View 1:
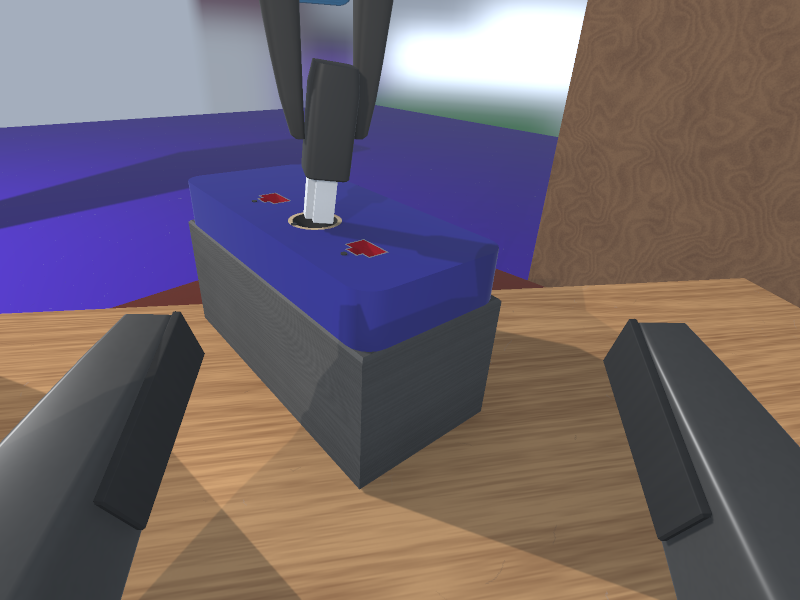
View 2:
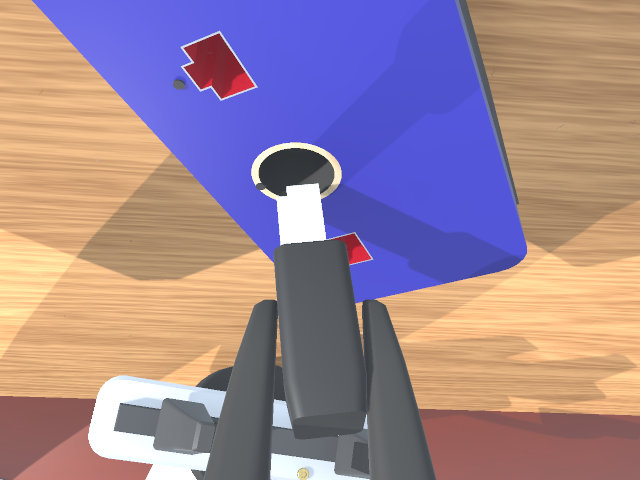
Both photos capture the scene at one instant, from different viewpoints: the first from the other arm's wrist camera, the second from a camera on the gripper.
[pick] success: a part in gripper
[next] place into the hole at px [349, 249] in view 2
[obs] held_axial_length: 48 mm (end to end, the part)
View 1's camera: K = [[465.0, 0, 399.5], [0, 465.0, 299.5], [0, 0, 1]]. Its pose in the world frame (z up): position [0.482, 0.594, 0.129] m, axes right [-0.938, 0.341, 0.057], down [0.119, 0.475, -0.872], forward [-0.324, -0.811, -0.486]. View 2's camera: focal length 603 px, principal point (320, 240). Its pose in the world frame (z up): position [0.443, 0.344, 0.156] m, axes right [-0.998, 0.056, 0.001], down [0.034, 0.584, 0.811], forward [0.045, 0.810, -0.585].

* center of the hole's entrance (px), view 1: (366, 248)
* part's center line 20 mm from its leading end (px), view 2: (312, 283)
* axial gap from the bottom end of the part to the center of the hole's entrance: 3 mm
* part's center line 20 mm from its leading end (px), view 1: (326, 158)
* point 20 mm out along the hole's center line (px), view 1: (367, 184)
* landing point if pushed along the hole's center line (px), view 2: (303, 190)
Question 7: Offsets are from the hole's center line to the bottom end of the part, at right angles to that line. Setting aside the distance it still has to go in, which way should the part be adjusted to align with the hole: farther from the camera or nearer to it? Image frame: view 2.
Farther
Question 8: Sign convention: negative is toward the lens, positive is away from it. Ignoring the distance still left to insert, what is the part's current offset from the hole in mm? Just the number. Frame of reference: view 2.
-22
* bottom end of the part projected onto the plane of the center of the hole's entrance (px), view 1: (320, 225)
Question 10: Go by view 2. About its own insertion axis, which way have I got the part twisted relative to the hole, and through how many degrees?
Clockwise, through 24 degrees.
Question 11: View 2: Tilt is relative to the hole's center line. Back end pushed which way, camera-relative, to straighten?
Toward the camera.
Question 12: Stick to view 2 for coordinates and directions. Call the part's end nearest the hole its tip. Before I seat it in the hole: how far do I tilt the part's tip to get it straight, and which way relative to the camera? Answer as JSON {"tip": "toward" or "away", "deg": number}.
{"tip": "away", "deg": 3}
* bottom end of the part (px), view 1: (320, 217)
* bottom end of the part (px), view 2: (302, 200)
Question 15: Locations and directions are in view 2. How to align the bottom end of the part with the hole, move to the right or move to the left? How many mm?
11 mm right
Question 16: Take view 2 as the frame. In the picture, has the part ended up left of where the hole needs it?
Yes
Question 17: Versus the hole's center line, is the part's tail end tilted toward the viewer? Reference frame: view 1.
yes
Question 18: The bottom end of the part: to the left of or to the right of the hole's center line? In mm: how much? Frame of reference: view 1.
15 mm left
